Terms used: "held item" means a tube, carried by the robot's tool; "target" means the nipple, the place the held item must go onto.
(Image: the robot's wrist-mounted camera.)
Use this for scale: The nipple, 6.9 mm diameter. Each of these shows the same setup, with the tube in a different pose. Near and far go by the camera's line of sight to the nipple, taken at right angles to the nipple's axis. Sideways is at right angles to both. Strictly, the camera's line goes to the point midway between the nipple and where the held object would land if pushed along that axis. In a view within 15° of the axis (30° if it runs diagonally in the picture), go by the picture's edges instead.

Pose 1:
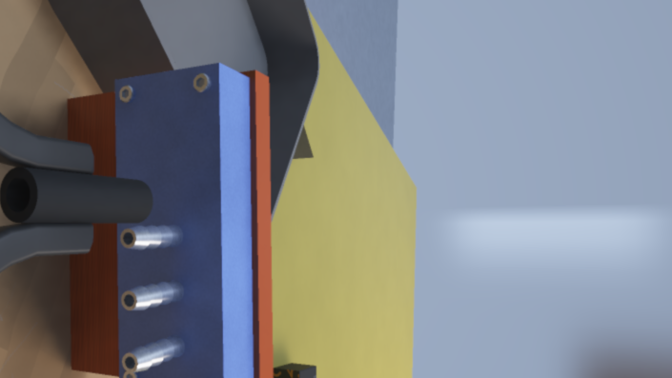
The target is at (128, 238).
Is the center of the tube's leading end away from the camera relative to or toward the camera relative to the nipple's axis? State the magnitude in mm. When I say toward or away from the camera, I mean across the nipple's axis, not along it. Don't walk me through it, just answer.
Toward, 4.5 mm
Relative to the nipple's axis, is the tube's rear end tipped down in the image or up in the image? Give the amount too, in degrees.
Up, 1°
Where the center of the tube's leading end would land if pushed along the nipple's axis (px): (141, 201)
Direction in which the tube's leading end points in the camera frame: [0.52, 0.01, 0.85]

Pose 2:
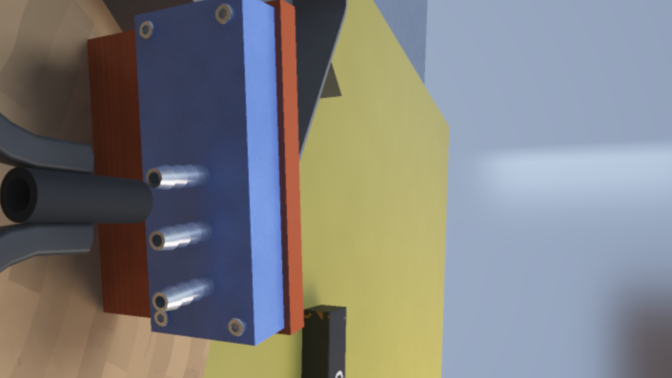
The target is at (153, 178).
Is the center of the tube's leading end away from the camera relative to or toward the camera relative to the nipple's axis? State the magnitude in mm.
Away, 2.8 mm
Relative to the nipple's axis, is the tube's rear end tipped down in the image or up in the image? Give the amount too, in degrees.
Up, 6°
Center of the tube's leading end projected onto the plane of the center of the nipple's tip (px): (147, 200)
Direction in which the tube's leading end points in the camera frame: [0.52, 0.01, 0.85]

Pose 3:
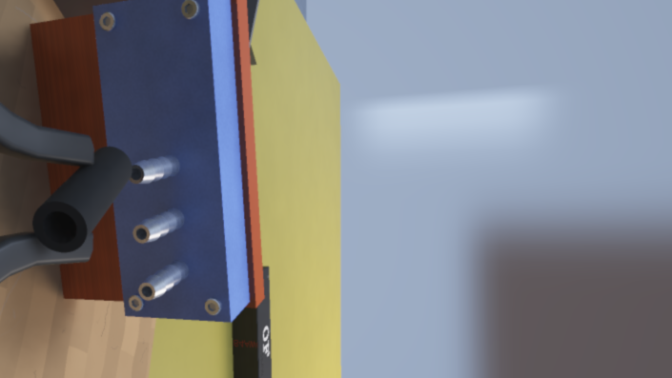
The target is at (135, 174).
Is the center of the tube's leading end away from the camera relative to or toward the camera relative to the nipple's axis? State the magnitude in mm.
Away, 2.8 mm
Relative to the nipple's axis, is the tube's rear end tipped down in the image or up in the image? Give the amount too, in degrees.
Down, 15°
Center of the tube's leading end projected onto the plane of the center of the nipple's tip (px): (124, 164)
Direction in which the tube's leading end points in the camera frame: [0.12, -0.41, 0.91]

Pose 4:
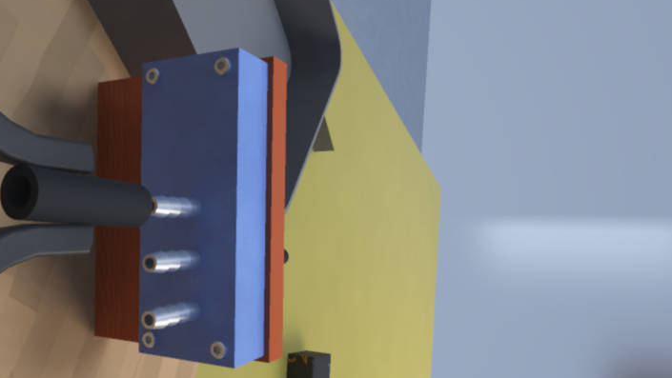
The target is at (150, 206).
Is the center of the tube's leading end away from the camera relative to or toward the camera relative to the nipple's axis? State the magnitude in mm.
Toward, 8.0 mm
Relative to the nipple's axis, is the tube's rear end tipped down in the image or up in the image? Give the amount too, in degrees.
Up, 3°
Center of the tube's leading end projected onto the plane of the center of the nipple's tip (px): (172, 207)
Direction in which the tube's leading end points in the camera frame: [0.51, 0.05, 0.86]

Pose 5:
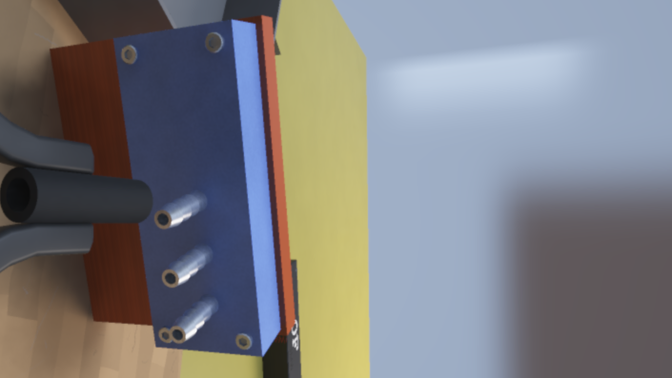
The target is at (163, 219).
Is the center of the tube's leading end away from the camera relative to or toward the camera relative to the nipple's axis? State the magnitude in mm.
Away, 2.0 mm
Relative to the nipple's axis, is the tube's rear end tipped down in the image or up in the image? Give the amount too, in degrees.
Up, 17°
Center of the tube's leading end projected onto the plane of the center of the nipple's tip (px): (145, 197)
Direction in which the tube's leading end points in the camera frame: [0.52, 0.01, 0.85]

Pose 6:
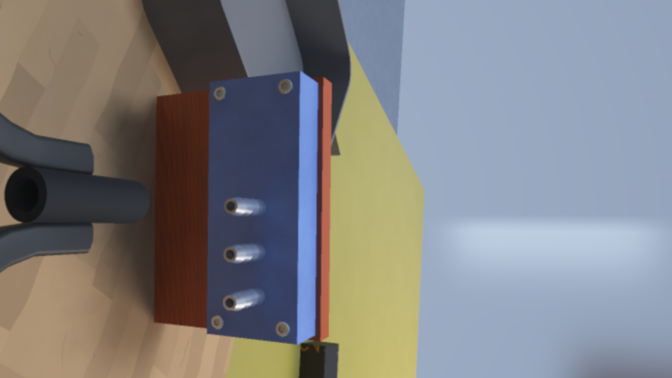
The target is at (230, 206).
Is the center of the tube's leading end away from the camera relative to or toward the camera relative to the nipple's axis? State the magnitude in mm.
Away, 1.6 mm
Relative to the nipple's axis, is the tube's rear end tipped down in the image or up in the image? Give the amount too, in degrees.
0°
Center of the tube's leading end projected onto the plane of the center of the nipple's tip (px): (226, 207)
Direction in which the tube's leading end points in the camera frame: [0.44, 0.01, 0.90]

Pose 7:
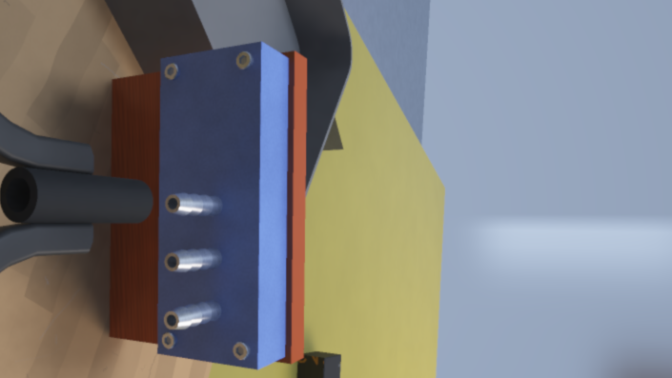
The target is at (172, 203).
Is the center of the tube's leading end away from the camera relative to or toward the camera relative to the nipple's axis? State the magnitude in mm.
0.0 mm
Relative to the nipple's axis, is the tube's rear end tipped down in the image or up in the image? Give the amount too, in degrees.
0°
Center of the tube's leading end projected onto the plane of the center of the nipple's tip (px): (172, 203)
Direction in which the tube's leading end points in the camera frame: [0.52, 0.01, 0.85]

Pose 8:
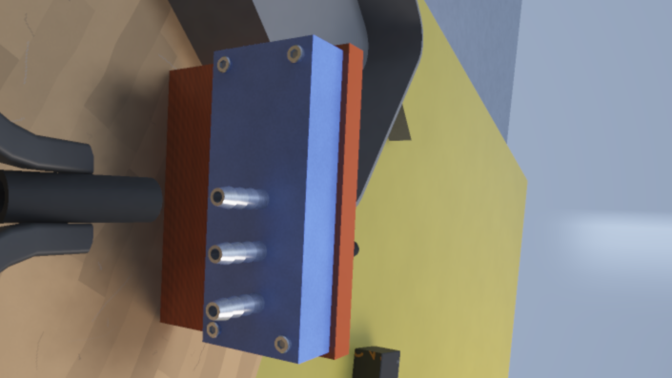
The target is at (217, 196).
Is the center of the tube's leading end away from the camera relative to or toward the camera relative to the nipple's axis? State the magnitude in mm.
Away, 0.7 mm
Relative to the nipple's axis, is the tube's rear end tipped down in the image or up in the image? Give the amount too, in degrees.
Down, 1°
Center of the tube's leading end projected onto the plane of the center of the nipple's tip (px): (215, 202)
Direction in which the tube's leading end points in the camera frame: [0.77, -0.01, 0.64]
